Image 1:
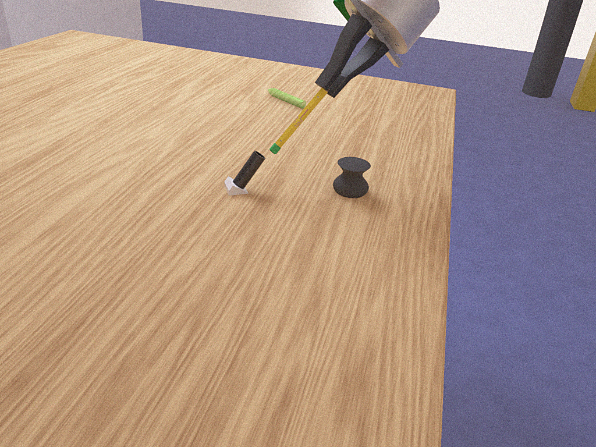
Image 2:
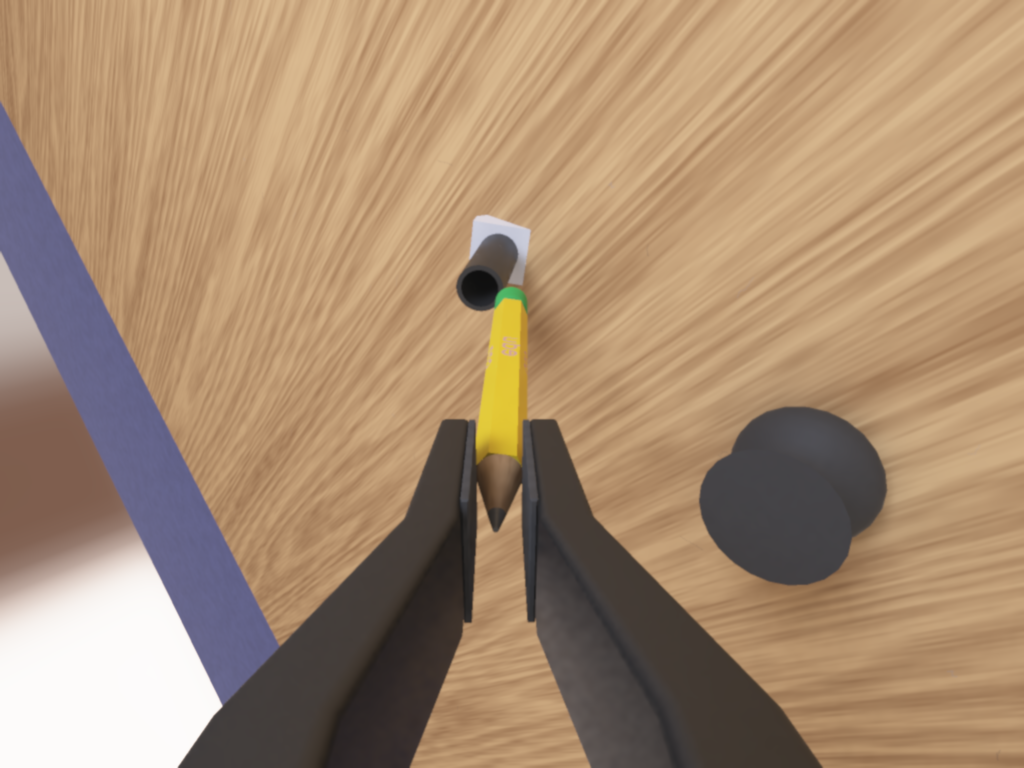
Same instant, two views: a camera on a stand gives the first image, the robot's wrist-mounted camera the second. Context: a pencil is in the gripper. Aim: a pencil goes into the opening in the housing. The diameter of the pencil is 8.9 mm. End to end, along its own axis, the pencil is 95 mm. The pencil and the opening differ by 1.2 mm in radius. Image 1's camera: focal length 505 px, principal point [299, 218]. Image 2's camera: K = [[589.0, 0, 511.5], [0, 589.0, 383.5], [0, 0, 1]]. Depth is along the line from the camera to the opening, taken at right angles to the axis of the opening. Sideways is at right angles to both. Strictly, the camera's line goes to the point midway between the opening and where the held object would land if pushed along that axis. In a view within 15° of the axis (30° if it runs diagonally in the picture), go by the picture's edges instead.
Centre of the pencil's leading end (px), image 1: [272, 152]
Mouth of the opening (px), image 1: [259, 154]
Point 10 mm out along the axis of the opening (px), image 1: [265, 146]
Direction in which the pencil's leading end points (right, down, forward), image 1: [-0.65, 0.74, 0.18]
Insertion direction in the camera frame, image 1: [-0.59, 0.77, 0.25]
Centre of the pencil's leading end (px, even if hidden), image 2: [511, 301]
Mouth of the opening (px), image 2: [479, 288]
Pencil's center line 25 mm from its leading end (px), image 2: [509, 335]
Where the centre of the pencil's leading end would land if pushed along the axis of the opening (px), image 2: [515, 291]
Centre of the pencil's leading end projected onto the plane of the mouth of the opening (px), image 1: [267, 158]
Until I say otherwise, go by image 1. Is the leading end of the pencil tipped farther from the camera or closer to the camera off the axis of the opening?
Closer
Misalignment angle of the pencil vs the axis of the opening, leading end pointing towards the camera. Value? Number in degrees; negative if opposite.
+3
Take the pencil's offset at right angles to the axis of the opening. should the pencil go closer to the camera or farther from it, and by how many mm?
closer to the camera, 6 mm
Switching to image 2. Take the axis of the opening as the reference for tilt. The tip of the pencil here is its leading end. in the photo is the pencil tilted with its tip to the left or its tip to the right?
left
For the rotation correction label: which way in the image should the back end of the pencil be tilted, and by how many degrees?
Left, 5°
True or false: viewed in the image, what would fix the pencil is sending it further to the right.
False
